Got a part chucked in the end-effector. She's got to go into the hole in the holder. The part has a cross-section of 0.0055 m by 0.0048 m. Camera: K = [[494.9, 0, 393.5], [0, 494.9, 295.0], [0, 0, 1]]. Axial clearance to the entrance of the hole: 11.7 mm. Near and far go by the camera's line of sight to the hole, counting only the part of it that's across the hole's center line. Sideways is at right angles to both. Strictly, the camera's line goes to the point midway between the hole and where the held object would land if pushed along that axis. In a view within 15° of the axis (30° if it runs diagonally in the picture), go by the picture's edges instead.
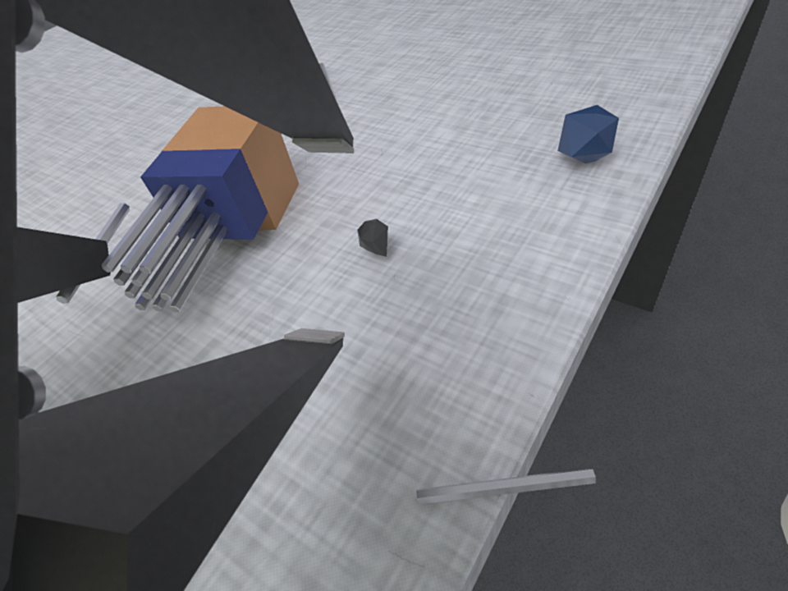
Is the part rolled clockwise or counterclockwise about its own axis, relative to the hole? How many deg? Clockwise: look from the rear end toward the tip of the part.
Hard to tell from this view: somewhere between 26 degrees clockwise and 9 degrees counterclockwise. A closer look or another angle would help.
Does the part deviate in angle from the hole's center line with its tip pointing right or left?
Left
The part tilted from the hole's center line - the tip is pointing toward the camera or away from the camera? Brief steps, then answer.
If it were straight, the part would be seen about 55° from end-on
It's seen about 50° from end-on
Its rear end leans 55 - 50 = 5° toward the camera, so its tip points away from the camera
Answer: Away
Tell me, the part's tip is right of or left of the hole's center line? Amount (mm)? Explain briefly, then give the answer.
Tip at (125, 206), hole at (208, 202)
Gap along the axis ≈ 11.7 mm
Pushed straight in, it lands at (136, 192)
Its miss has a component of 64.5 px left
Scale that way ≈ 2.08 px/mm
Offset = 64.5 / 2.08 = 31.0 mm
Answer: 31.0 mm left
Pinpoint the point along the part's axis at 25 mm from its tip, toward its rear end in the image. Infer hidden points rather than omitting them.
(103, 238)
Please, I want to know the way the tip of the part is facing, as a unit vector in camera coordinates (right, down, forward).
[0.08, -0.76, 0.65]
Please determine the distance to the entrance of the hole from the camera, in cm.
28.3 cm
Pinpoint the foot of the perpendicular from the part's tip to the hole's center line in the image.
(199, 217)
